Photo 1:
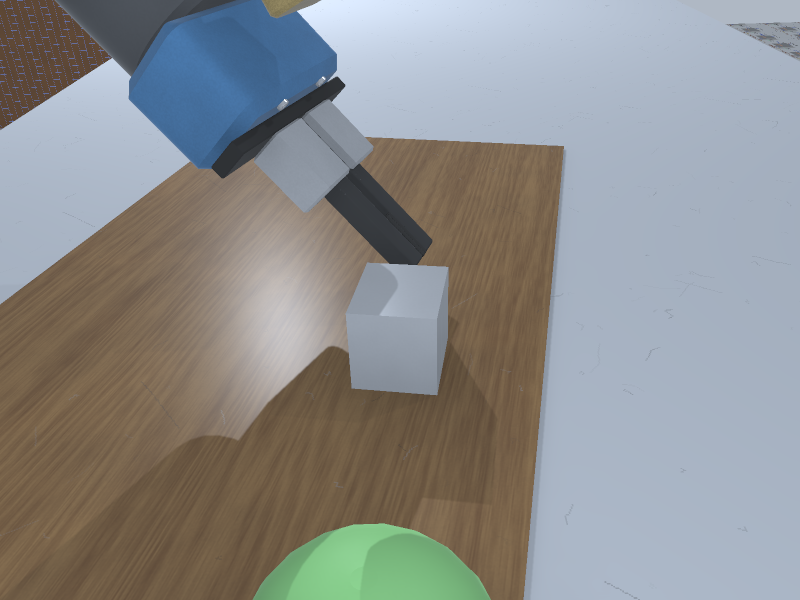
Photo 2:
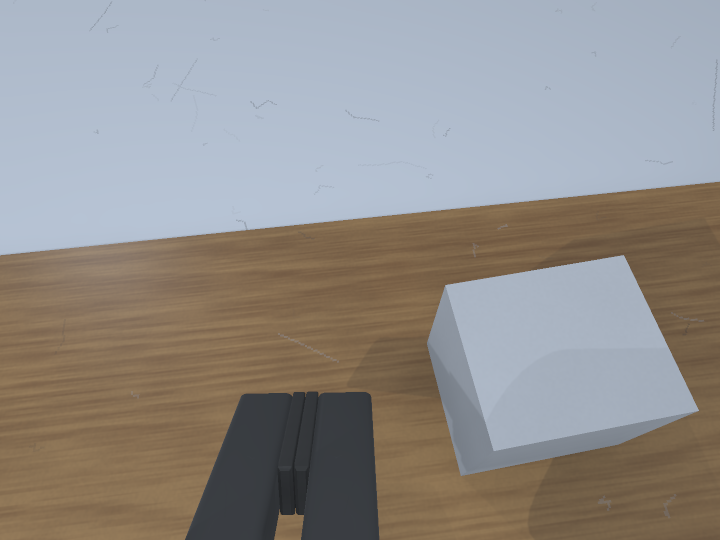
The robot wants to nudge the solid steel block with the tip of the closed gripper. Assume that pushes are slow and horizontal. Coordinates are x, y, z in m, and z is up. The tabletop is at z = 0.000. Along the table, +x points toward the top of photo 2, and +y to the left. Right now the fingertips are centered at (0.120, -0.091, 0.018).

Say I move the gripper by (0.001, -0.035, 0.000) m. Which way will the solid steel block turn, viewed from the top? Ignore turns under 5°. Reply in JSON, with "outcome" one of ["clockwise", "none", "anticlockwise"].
{"outcome": "anticlockwise"}

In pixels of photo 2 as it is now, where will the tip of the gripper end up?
(484, 403)
